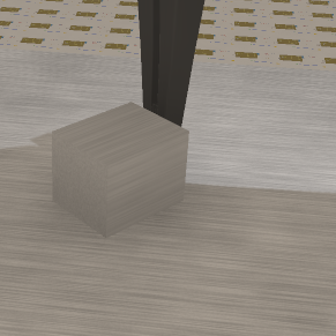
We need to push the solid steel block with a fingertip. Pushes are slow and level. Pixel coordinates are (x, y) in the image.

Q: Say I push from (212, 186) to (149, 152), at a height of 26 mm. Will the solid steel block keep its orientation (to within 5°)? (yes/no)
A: no
